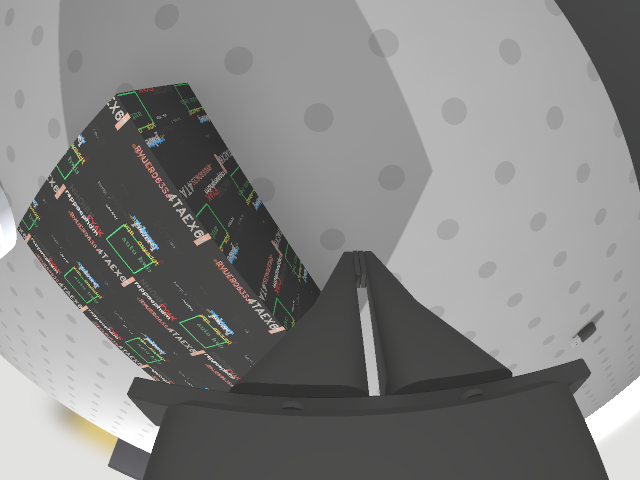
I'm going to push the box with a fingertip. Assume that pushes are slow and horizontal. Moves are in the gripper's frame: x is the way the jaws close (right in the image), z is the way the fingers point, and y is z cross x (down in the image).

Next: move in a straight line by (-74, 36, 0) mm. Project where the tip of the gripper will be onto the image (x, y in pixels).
(196, 319)

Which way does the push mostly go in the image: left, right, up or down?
left

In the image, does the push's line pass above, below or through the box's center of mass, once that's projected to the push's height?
Through it

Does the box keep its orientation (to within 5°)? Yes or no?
Yes

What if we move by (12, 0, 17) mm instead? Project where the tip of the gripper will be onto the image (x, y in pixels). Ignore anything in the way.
(382, 234)

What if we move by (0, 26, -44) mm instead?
(362, 401)

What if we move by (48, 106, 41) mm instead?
(412, 345)
